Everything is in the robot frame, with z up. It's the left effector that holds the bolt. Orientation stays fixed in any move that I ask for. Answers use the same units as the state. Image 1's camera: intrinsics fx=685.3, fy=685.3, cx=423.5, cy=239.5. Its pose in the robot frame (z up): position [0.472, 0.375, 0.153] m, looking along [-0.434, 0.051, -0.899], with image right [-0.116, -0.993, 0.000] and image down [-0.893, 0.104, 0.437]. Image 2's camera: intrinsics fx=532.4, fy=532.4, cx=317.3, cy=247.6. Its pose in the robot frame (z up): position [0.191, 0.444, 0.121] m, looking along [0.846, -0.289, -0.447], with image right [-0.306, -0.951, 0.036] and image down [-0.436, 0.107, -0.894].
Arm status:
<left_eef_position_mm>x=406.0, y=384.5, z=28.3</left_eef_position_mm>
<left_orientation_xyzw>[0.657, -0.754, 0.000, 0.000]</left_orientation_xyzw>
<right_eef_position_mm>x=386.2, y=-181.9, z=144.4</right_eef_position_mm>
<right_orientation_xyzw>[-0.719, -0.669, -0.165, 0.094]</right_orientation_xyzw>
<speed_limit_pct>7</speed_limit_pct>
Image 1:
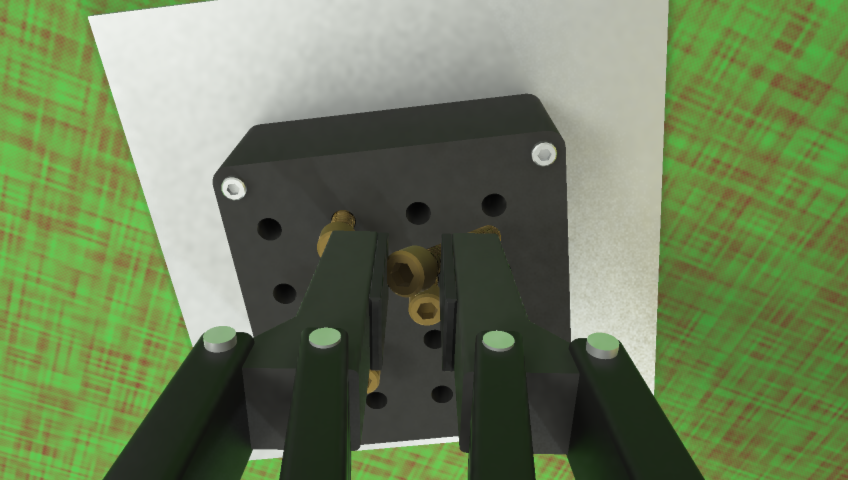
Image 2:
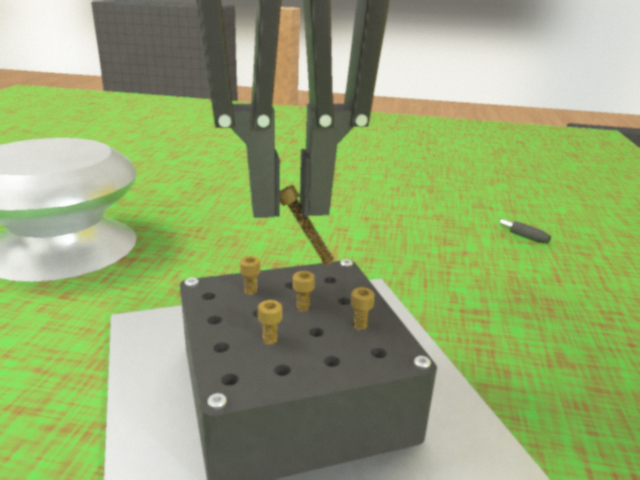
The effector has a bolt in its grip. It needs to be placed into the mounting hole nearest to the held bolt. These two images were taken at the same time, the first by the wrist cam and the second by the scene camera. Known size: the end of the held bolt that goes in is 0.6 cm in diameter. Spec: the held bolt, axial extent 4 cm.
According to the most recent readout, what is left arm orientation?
[0.657, -0.754, 0.000, 0.000]

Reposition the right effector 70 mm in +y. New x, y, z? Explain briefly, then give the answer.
Now at x=386.2, y=-181.9, z=144.4
Move by x=0.0, y=70.0, z=0.0
x: 386.2 + 0.0 = 386.2
y: -181.9 + 70.0 = -111.9
z: 144.4 + 0.0 = 144.4
So: x=386.2, y=-111.9, z=144.4
